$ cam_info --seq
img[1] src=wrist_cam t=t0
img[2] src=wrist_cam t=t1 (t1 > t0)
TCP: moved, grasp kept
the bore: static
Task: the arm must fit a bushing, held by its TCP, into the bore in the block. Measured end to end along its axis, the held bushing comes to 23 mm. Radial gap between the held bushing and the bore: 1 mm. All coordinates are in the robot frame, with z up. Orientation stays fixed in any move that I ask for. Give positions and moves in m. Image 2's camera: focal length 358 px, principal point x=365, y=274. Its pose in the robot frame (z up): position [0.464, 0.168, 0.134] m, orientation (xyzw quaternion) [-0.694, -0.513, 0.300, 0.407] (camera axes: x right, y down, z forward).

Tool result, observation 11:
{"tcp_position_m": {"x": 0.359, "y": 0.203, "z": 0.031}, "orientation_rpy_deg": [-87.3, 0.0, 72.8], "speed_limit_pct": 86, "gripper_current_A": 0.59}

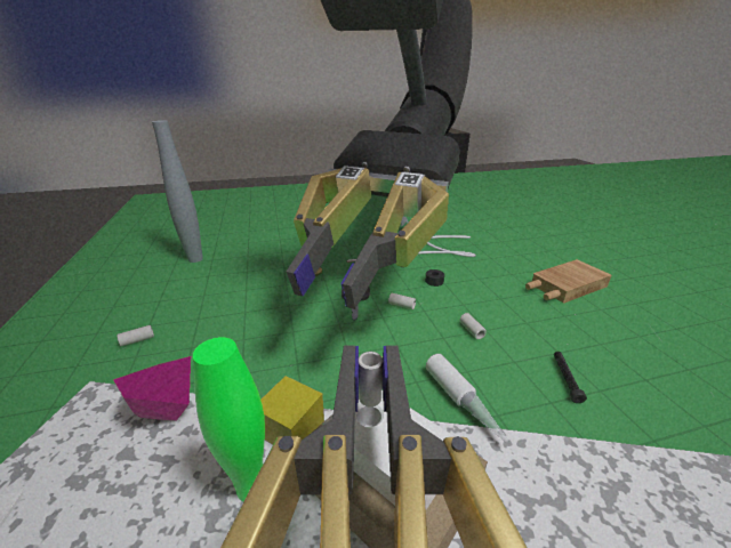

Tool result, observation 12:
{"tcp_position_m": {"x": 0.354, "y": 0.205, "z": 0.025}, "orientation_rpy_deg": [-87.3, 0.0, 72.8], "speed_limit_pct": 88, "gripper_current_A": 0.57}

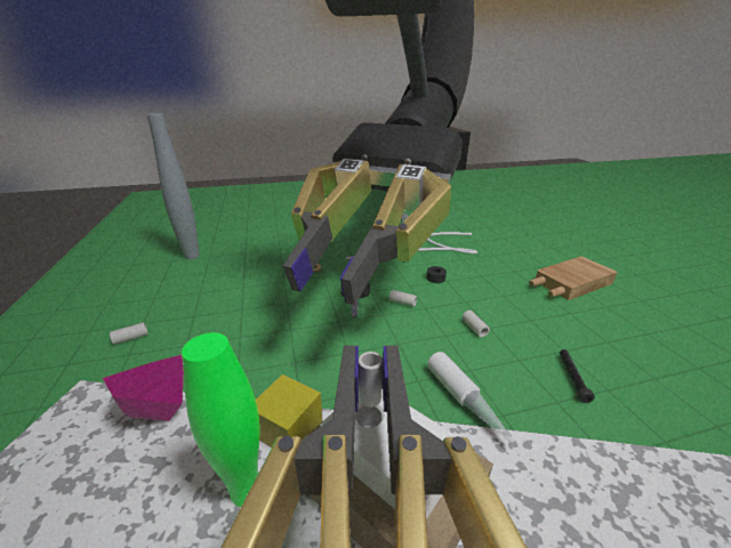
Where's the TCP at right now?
{"x": 0.354, "y": 0.205, "z": 0.025}
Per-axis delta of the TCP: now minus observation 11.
{"x": -0.005, "y": 0.002, "z": -0.006}
